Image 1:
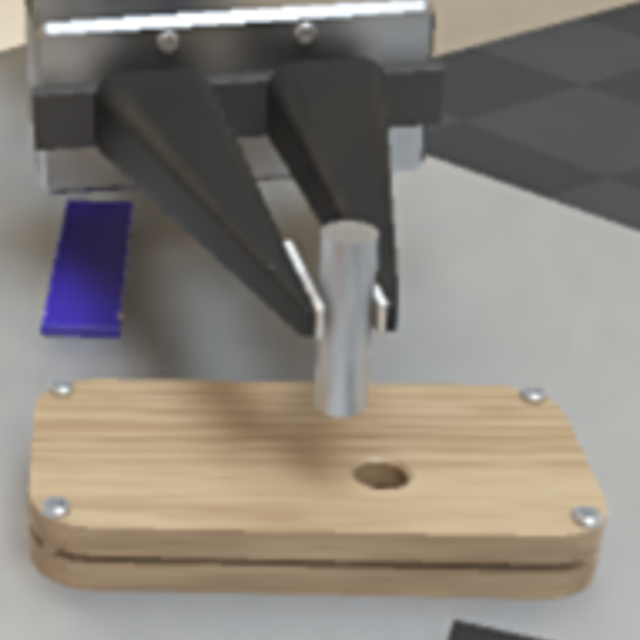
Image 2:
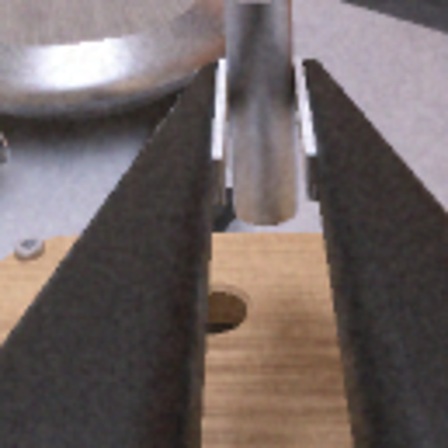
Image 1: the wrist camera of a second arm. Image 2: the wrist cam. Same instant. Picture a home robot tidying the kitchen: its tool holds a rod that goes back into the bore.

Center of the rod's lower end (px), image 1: (340, 403)
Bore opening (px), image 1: (381, 472)
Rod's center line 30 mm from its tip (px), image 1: (347, 262)
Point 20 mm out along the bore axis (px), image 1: (391, 385)
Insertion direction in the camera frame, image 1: [0.01, 0.87, 0.49]
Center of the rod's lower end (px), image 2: (266, 206)
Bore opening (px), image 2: (213, 308)
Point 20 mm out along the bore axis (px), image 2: (203, 193)
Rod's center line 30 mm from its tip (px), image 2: (258, 28)
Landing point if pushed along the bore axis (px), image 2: (274, 301)
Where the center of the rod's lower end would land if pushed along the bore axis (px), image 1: (333, 475)
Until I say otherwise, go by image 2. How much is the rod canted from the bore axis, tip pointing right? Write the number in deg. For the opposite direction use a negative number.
-2
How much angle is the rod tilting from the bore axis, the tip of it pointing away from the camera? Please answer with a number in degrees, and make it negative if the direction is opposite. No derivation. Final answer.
2
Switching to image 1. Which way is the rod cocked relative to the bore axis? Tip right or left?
Right
